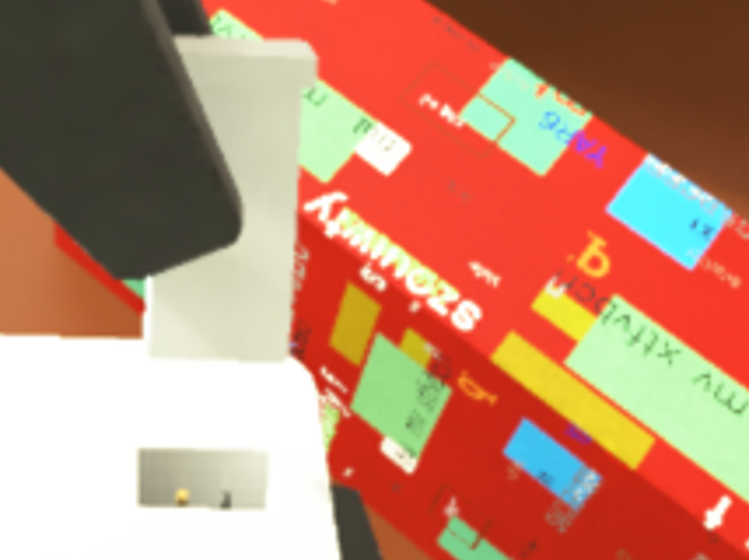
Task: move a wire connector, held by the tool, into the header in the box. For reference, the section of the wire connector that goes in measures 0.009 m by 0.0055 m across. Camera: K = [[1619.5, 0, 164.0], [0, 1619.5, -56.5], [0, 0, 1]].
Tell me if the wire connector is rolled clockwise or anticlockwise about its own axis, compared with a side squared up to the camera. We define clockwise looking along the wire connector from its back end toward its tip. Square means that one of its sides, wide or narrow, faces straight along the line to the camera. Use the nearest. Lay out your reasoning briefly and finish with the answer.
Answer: Across its tip, its midline runs from [146, 346] to [283, 350]
Square to the camera, that would run from [146, 344] to [283, 352]
So it's rolled about 5° anticlockwise
=> anticlockwise

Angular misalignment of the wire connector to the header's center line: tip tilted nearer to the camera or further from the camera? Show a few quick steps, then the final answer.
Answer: If it were straight, the wire connector would be seen about 52° from end-on
It's seen about 70° from end-on
Its back end leans 70 - 52 = 18° further from the camera, so its tip points nearer to the camera
=> nearer

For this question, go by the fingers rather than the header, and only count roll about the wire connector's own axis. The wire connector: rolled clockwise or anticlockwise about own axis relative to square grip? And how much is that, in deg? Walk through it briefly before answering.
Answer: Across its tip, its midline runs from [146, 346] to [283, 350]
Square in the fingers, that would run from [146, 346] to [283, 350]
So it's rolled about 0°
=> 0°
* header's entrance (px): [205, 477]
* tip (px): [214, 348]
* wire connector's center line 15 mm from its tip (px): [226, 124]
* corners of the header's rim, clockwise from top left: [136, 445], [272, 449], [278, 512], [135, 508]
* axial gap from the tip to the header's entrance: 11.0 mm
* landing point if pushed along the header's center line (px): [205, 478]
